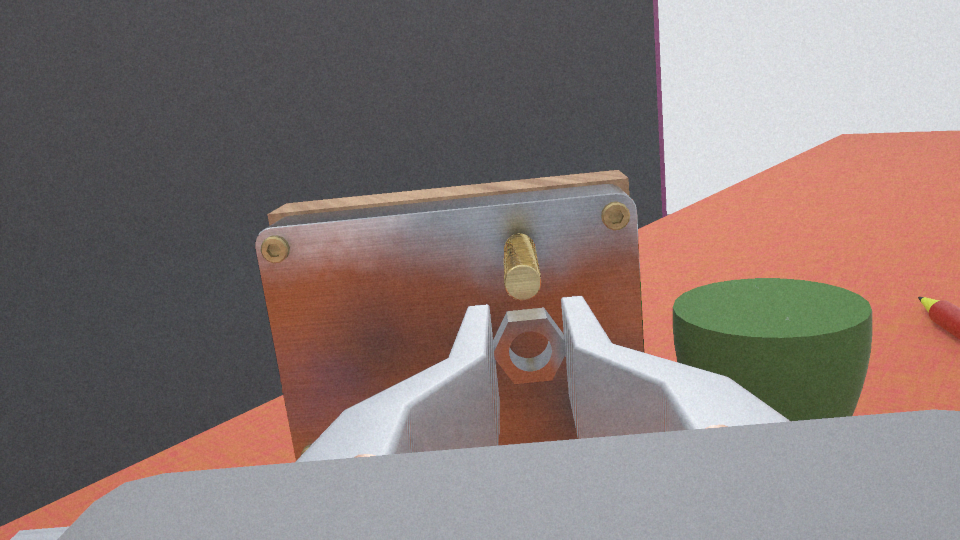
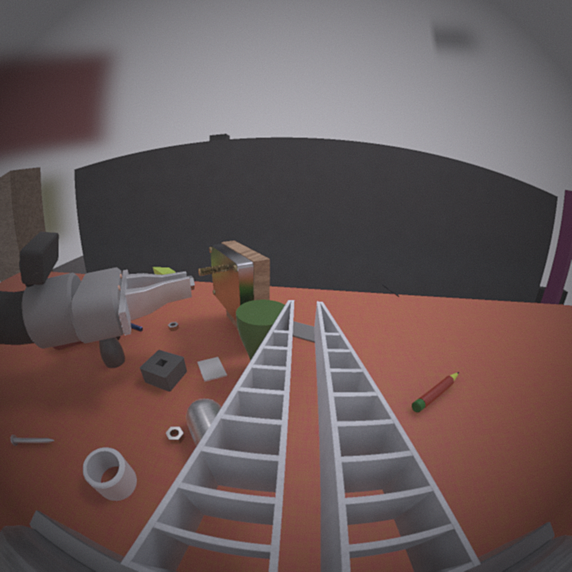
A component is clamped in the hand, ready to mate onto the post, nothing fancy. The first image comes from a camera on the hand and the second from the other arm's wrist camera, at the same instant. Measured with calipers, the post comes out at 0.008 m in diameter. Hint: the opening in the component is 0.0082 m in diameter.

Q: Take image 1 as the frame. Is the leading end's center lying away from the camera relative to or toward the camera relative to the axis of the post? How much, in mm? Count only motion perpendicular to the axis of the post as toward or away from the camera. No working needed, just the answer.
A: 9.6 mm away
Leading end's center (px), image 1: (528, 339)
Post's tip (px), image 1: (522, 283)
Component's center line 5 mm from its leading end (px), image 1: (529, 348)
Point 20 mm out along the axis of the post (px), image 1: (525, 313)
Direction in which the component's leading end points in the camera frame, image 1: [-0.01, -0.25, 0.97]
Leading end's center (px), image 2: (193, 282)
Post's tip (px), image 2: (199, 272)
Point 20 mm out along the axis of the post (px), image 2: (180, 275)
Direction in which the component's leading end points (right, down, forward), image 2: [0.83, -0.19, 0.52]
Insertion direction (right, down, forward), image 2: [0.85, -0.18, 0.50]
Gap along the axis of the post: 7.7 mm
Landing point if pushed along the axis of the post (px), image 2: (200, 281)
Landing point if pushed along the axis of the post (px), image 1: (526, 326)
